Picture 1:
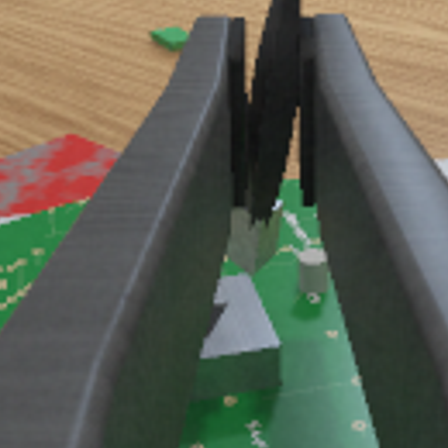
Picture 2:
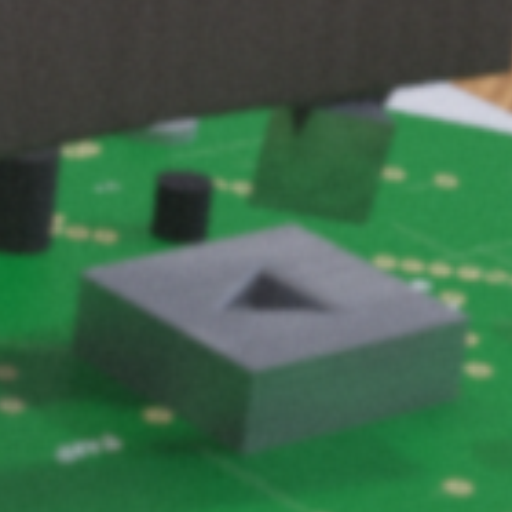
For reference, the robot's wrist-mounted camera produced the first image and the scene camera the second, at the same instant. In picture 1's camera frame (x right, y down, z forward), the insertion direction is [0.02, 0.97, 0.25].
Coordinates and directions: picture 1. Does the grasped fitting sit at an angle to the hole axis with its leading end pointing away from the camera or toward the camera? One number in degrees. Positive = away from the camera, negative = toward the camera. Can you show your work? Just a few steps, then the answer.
If it were straight, the grasped fitting would be seen about 61° from end-on
It's seen about 64° from end-on
Its tail end leans 64 - 61 = 3° away from the camera, so its leading end points toward the camera
So: -3

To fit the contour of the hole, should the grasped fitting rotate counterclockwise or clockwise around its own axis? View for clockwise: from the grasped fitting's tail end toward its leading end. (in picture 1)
Counterclockwise

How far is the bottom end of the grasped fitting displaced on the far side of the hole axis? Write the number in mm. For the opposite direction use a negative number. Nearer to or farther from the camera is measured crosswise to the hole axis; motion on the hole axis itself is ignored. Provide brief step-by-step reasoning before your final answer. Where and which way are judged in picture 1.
Picture 1: leading end at (248, 261), hole at (200, 317)
Picture 2: leading end at (303, 199), hole at (274, 294)
Let g be the gap along the axis, d the offset away from picture 1's camera, and s the offset to the right in picture 1
s ≈ 8.2 mm
In picture 1 it looks 7.9 mm out along the axis: 0.85 g + 0.52 d - 0.01 s = 7.9
In picture 2 it looks 1.2 mm across the axis (right is positive): 0.83 d + 0.56 s = 1.2
Solving: g = 11.9 mm, d = -4.1 mm
So: -4.1

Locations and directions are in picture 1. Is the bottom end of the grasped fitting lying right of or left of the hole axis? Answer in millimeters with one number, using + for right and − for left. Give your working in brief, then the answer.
Leading end at (248, 261), hole at (200, 317)
Gap along the axis ≈ 11.9 mm
Pushed straight in, it lands at (251, 327)
Its miss has a component of 50.4 px right
Scale that way ≈ 6.17 px/mm
Offset = 50.4 / 6.17 = 8.2 mm
So: 8.2
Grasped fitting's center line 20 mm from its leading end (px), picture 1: (266, 141)
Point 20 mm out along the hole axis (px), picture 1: (194, 205)
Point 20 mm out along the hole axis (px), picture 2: (306, 58)
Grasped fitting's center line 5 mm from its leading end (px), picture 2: (319, 143)
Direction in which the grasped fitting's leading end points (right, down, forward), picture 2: [-0.18, 0.82, 0.54]
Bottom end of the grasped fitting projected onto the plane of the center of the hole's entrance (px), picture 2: (284, 340)
